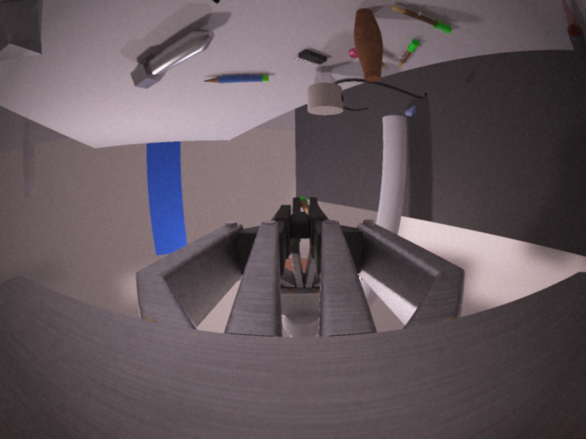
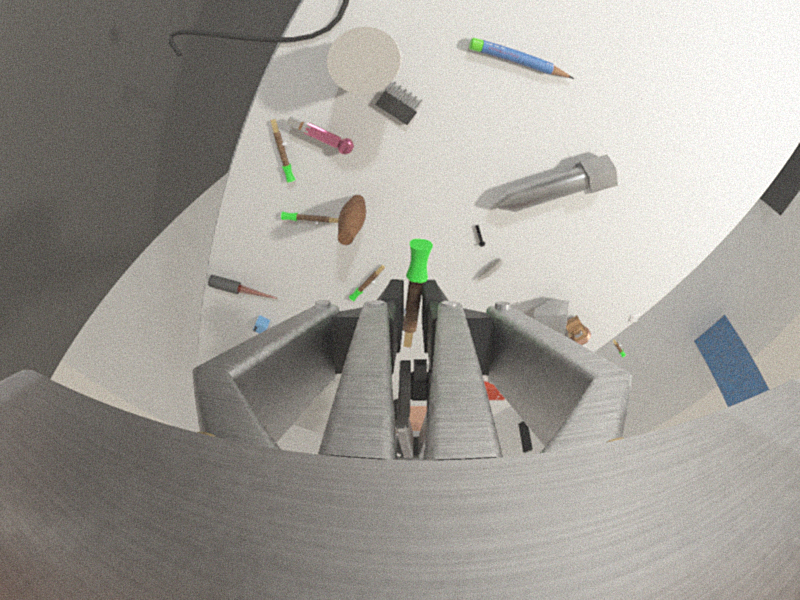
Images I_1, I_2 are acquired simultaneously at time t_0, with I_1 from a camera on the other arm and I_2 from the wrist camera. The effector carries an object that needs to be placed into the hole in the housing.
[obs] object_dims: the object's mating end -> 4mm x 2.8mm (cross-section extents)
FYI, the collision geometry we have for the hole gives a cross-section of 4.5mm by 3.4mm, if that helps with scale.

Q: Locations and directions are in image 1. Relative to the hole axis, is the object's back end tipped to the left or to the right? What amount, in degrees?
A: 5 degrees left
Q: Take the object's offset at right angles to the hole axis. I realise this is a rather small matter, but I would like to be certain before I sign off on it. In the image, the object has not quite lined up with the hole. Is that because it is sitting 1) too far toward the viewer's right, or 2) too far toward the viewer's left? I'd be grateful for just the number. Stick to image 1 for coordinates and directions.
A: 1
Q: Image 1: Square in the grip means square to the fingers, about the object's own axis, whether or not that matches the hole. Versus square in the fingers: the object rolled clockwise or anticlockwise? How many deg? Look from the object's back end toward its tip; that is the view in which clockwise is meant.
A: Unclear from this view: probably between 6 degrees clockwise and 34 degrees anticlockwise. A closer look or another angle would help.
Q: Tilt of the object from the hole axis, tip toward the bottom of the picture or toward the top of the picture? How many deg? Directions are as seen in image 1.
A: 0 degrees
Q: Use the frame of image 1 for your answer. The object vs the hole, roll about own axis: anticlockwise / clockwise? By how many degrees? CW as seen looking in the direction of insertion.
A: Unclear from this view: probably between 9 degrees clockwise and 30 degrees anticlockwise. A closer look or another angle would help.
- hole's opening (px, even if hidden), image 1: (299, 216)
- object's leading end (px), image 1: (309, 212)
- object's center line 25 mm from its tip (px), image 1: (305, 206)
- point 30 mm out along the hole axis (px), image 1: (299, 208)
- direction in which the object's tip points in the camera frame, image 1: [0.07, 0.20, -0.98]
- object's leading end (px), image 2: (407, 345)
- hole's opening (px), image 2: (420, 363)
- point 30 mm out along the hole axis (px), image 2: (422, 326)
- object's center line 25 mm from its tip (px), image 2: (412, 310)
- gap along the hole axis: 16.3 mm
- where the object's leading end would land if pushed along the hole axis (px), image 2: (407, 363)
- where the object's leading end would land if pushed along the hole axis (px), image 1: (310, 216)
